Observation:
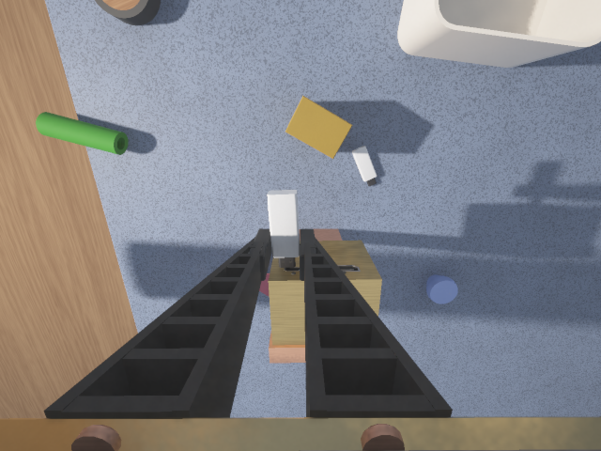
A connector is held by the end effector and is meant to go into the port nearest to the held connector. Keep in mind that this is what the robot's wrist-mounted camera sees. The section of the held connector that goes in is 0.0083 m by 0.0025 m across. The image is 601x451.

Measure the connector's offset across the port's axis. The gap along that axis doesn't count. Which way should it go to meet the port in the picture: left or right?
Right
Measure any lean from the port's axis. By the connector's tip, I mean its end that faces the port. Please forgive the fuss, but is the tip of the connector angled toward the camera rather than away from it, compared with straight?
No
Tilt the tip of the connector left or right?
Left
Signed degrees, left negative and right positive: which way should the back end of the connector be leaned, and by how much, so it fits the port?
+2°
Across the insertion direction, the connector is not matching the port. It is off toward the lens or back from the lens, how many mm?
Back from the lens, 2.2 mm.
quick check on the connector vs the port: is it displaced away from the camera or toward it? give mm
away from the camera, 2.2 mm
